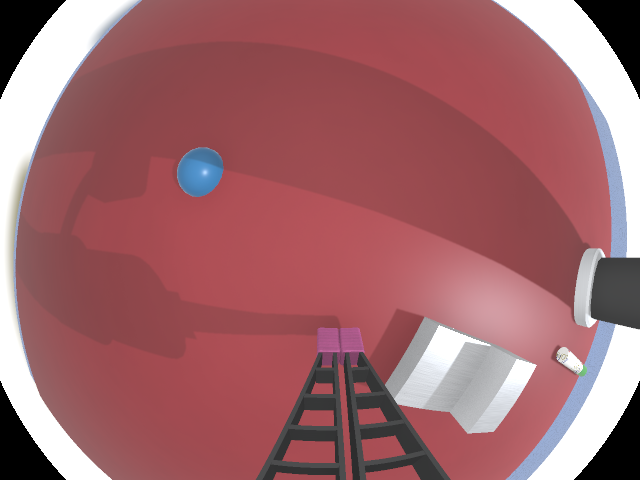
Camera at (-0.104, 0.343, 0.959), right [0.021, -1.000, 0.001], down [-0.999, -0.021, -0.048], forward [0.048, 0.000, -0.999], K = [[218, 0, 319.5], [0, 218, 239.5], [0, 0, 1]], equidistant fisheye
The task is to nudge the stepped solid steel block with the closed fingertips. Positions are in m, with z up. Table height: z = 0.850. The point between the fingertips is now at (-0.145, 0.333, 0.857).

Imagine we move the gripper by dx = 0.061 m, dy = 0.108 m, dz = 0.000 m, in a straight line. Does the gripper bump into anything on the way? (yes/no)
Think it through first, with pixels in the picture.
Path of the gripper's tip: (338, 335) to (155, 212)
Height above the table: 0.007 m to 0.007 m
Nothing is in the way.
Answer: no
